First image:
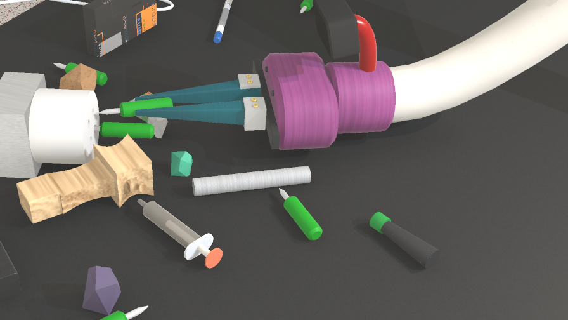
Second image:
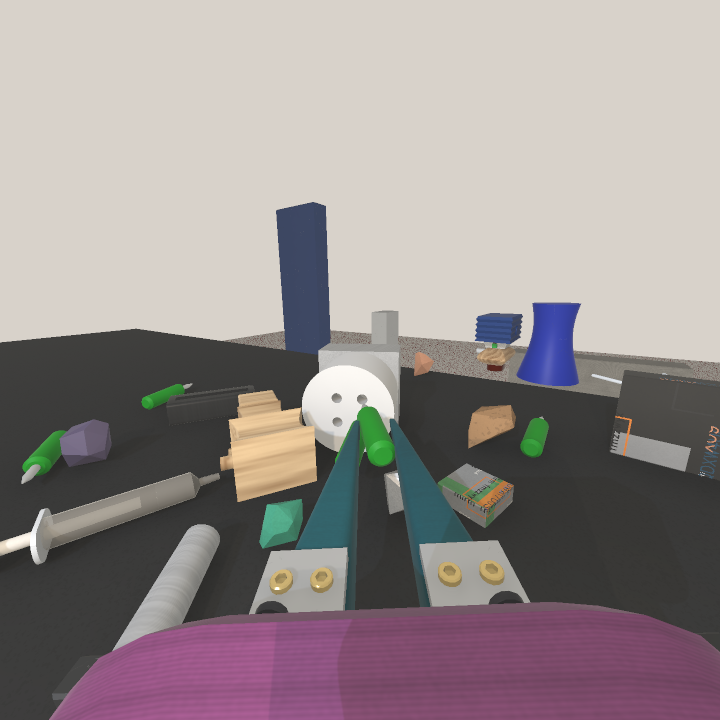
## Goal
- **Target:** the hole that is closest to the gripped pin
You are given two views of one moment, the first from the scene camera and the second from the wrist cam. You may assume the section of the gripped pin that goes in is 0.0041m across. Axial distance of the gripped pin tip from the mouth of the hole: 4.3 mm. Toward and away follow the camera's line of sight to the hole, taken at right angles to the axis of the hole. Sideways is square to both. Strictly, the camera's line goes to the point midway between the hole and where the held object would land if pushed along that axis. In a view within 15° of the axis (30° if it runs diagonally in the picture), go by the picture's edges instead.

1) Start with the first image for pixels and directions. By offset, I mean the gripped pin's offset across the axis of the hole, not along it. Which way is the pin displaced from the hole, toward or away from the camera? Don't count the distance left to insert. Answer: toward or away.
away

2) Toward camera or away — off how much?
1.9 mm away from the camera.

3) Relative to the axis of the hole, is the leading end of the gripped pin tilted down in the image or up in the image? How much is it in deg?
down, 9°

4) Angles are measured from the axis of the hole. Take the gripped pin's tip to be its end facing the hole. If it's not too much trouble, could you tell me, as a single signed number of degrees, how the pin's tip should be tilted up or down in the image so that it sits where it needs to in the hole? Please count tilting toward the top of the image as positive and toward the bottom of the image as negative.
+9°

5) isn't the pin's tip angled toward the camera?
yes

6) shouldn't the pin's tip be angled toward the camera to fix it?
no

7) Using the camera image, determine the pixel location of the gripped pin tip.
[98, 112]

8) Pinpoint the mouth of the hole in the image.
[92, 112]

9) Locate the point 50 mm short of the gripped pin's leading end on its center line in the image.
[162, 105]

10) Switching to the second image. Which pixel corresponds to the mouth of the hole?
[362, 399]

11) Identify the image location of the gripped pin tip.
[363, 404]

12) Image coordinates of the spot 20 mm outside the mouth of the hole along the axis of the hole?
[355, 412]

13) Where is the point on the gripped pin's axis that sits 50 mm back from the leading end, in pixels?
[379, 446]

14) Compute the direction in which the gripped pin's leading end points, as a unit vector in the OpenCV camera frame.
[-0.13, -0.23, 0.97]

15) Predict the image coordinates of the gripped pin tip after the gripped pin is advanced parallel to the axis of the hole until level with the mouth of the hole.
[364, 401]

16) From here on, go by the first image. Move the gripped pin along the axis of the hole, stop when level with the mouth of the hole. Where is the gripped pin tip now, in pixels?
[93, 112]
